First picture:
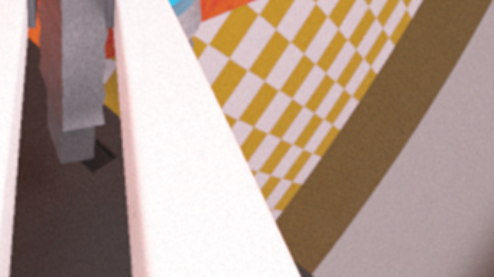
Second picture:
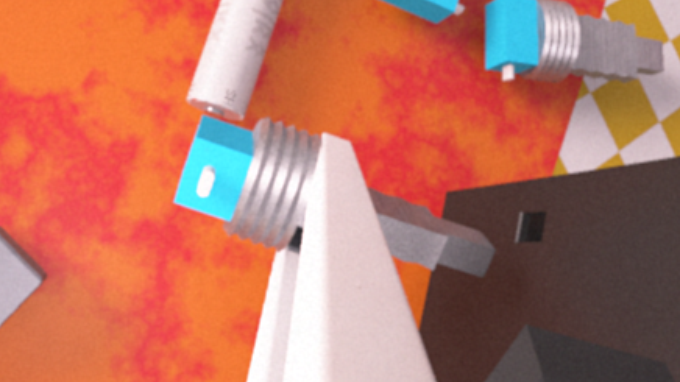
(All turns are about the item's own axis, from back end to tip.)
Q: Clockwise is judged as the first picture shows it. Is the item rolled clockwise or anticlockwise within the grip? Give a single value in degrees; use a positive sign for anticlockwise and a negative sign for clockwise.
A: +14
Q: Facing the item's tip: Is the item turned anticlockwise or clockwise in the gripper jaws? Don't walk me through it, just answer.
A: Clockwise
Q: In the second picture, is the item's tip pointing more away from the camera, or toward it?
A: Away
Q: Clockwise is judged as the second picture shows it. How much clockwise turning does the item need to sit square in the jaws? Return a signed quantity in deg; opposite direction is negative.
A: +14
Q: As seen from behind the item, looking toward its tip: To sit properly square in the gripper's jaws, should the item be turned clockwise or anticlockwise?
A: Clockwise
